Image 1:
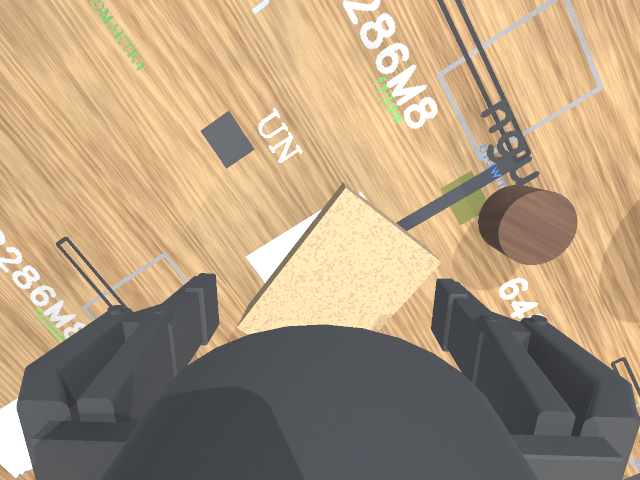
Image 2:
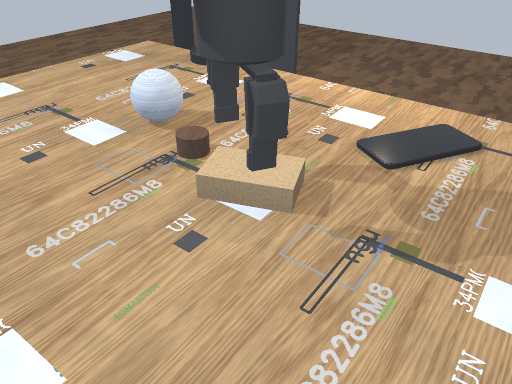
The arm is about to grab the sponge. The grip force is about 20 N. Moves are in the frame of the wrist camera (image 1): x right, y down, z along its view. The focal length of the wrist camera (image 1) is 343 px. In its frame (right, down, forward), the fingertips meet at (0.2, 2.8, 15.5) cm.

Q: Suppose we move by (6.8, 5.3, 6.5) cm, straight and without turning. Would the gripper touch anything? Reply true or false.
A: true

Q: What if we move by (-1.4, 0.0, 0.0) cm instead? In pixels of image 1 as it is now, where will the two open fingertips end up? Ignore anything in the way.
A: (187, 298) and (402, 303)

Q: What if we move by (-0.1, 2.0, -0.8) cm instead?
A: (209, 350) and (436, 356)

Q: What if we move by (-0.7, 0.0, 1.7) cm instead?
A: (214, 293) and (407, 298)

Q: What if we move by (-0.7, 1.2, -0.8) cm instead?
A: (195, 330) and (422, 336)

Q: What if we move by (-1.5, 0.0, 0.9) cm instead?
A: (192, 296) and (396, 301)

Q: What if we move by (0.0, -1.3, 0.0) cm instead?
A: (218, 270) and (433, 274)

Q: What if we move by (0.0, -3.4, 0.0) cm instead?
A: (218, 224) and (433, 228)
